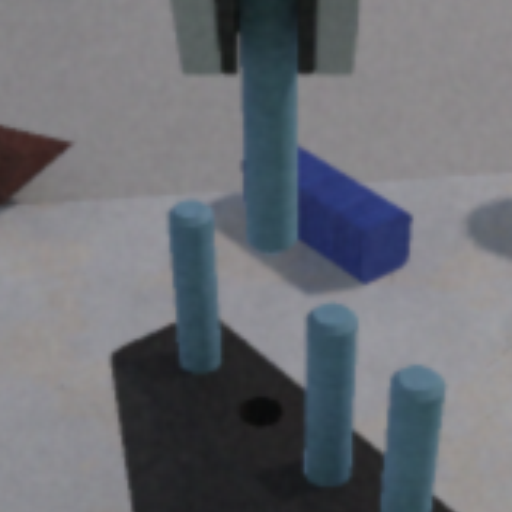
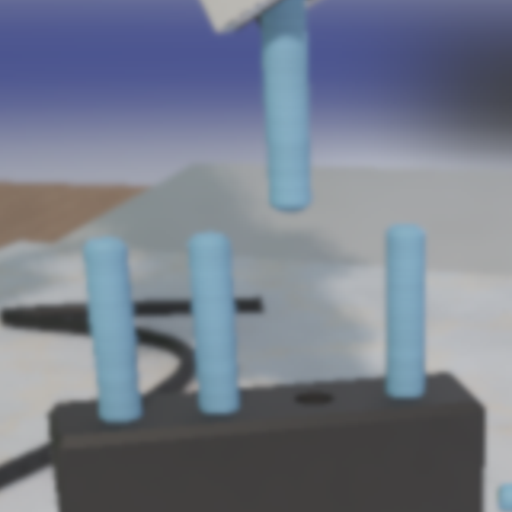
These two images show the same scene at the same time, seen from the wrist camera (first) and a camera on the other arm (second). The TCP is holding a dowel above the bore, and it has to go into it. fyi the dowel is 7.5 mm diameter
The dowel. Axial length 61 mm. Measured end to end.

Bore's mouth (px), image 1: (260, 411)
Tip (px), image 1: (272, 244)
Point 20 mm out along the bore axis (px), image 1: (258, 318)
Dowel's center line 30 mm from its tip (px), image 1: (268, 51)
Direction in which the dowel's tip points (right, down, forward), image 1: [0.00, 0.75, 0.66]
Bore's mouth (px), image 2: (314, 398)
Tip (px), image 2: (290, 209)
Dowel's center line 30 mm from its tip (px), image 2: (283, 29)
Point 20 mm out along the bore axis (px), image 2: (311, 295)
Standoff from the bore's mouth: 35.8 mm
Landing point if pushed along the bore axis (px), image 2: (297, 400)
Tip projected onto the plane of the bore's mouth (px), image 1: (274, 420)

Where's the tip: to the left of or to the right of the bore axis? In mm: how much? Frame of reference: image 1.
Right, 2.4 mm

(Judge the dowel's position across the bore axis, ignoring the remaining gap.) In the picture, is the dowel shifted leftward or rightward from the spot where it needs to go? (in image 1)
It's shifted rightward.

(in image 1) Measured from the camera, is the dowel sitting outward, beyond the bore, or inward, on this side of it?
Inward

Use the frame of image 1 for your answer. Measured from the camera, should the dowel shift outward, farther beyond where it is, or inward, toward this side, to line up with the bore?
Outward

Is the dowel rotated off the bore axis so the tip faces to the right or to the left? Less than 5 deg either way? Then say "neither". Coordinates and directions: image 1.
neither

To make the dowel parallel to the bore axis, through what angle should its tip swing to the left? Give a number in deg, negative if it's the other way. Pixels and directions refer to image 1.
0
